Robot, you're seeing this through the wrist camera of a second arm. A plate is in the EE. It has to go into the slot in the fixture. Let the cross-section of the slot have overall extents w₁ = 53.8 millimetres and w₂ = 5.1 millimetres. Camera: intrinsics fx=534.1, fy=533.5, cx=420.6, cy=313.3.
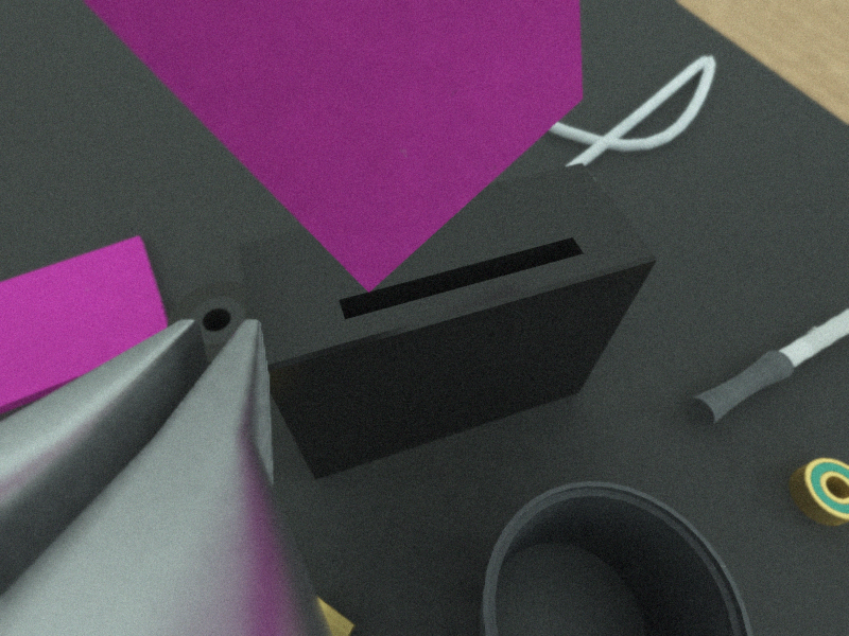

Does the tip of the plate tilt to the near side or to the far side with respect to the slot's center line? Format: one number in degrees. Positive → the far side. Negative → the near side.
15

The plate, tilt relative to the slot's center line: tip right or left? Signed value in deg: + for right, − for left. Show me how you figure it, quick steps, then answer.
Tip at [470, 190]
30 mm back along its center line: [422, 63]
If it were straight, that would be at [489, 24]
The difference has a component of 60.7 px left
At about 7.48 px/mm, that's 60.7 / 7.48 = 8.1 mm
Its top leans asin(8.1 / 30) = 16° that way, so its tip points right
So: 16

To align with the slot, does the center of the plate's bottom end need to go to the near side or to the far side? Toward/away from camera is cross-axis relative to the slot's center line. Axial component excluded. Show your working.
Tip at [470, 190], slot at [465, 276]
Gap along the axis ≈ 21.3 mm
Pushed straight in, it lands at [461, 264]
Its miss has a component of 10.7 px to the far side
Scale that way ≈ 3.66 px/mm
Offset = 10.7 / 3.66 = 2.9 mm
So: near side

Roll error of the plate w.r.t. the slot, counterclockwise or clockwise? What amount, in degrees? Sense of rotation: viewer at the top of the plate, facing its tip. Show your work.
Across its tip, its midline runs from [363, 286] to [575, 95]
Matched to the slot, that would run from [344, 254] to [604, 122]
So it's rolled about 19° counterclockwise
So: counterclockwise, 19°

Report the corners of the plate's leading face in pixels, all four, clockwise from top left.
[358, 280], [568, 90], [582, 99], [369, 293]

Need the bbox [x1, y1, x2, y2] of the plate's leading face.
[358, 90, 582, 293]

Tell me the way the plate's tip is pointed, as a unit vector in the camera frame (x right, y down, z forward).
[0.29, 0.35, 0.89]

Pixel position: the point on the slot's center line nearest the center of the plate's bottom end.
[474, 202]
